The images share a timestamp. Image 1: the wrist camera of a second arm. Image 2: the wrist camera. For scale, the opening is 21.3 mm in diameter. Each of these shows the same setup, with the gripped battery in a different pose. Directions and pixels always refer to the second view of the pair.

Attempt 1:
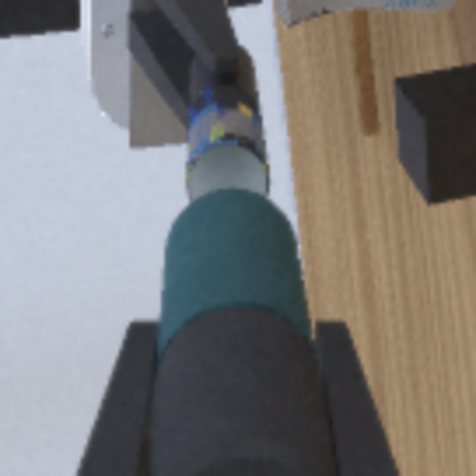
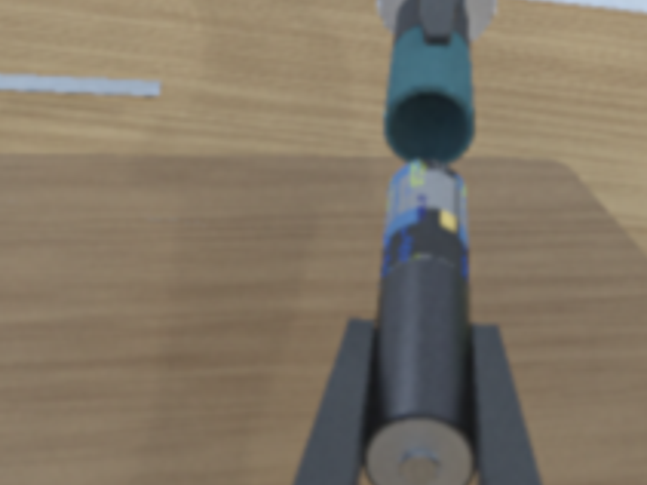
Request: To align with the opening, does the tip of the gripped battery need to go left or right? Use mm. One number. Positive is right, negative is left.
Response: 0.0
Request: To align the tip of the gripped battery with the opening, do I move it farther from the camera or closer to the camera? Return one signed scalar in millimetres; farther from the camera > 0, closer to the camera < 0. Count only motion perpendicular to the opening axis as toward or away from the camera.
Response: 0.0
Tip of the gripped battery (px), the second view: (427, 194)
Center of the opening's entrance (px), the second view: (429, 127)

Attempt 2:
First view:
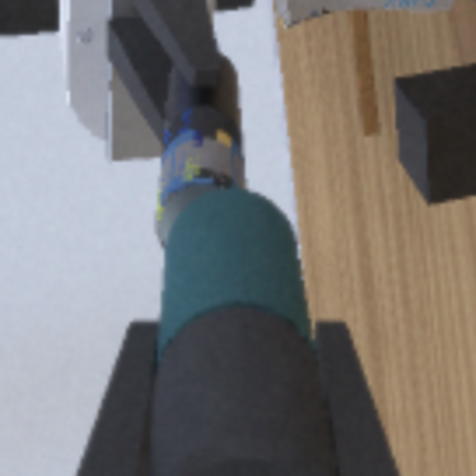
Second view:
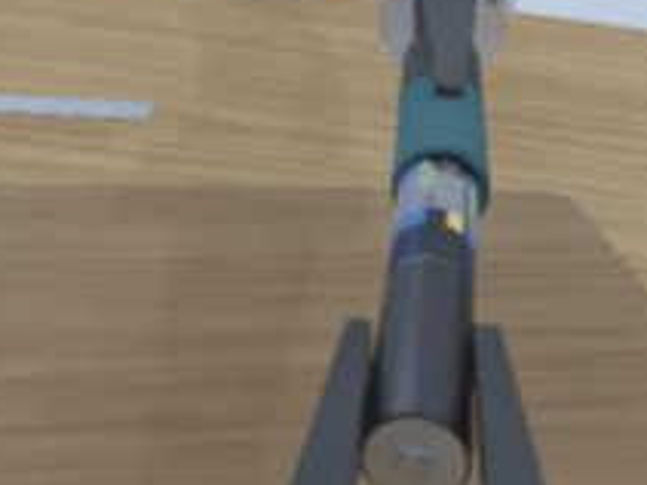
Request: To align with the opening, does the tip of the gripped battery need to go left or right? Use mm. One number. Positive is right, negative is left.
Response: 0.7
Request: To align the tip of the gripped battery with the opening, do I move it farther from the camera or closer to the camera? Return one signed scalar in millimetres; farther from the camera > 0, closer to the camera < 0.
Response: 5.5
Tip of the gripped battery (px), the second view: (437, 194)
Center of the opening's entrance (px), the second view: (440, 191)
